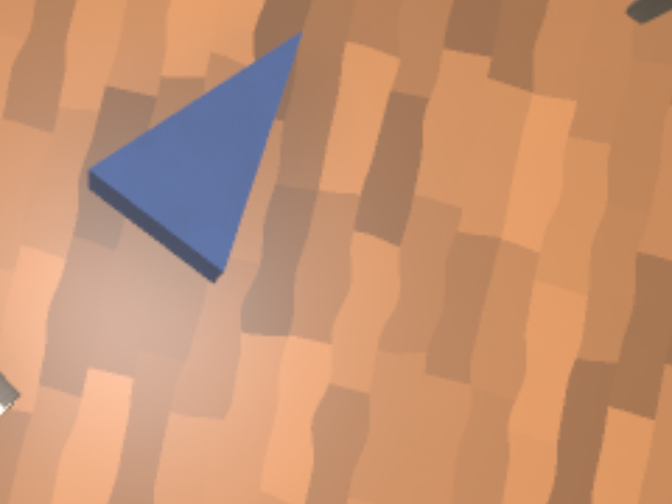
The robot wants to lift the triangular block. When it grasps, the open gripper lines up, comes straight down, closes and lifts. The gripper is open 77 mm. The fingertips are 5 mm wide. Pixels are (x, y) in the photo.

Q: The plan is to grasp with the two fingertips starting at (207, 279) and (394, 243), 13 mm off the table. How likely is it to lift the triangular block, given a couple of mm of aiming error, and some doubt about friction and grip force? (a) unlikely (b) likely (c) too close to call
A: a
